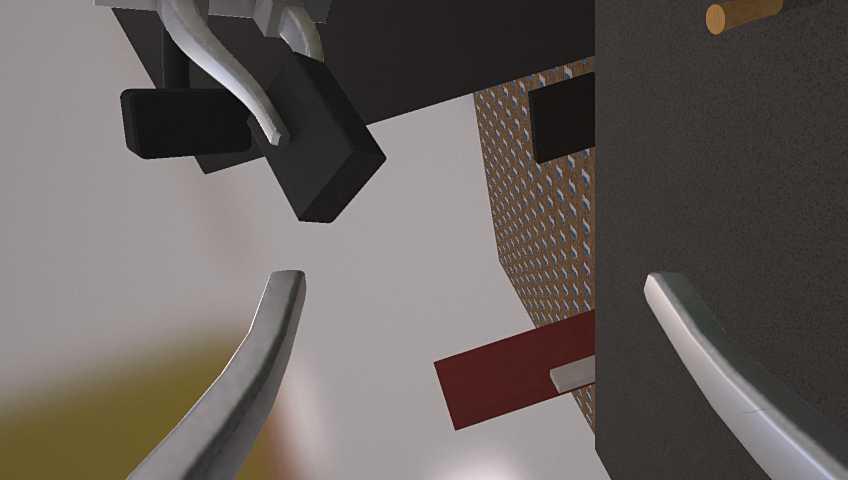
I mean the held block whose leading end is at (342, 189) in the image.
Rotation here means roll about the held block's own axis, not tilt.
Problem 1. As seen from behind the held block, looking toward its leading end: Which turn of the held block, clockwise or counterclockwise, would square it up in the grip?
clockwise
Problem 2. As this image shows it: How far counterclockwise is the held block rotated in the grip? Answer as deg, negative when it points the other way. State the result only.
-19
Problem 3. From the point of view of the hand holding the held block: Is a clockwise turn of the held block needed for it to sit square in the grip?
yes
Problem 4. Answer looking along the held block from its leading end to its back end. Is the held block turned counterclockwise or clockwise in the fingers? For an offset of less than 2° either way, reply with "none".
clockwise
